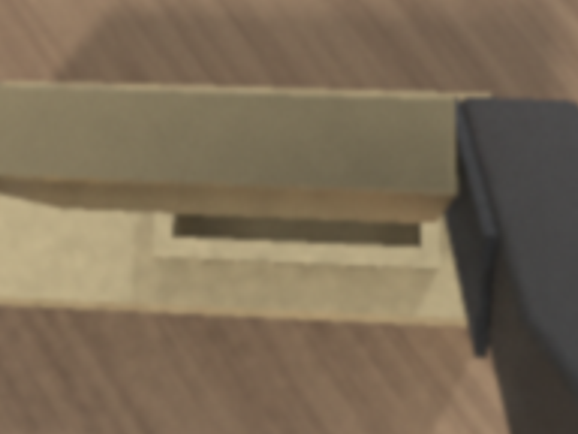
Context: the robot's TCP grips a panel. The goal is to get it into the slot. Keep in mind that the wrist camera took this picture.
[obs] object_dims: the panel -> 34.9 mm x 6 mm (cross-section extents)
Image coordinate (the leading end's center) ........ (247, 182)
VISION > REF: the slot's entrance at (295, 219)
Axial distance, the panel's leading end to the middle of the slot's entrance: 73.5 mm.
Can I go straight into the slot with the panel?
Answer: Yes. It's lined up and straight, so slide it straight in.
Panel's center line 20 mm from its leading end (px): (224, 166)
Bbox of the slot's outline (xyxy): [171, 191, 421, 247]
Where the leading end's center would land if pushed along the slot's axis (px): (296, 219)
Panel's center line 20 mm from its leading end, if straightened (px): (224, 165)
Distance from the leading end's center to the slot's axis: 0.1 mm
